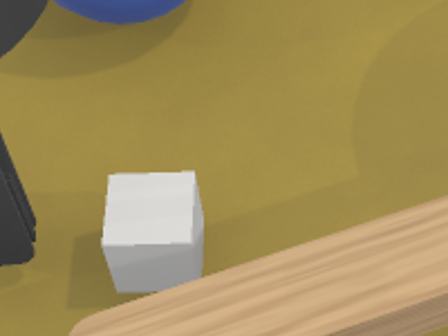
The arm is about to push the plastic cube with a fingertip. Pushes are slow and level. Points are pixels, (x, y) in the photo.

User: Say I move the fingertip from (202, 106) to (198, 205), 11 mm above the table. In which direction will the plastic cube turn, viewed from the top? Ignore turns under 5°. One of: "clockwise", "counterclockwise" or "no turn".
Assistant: clockwise
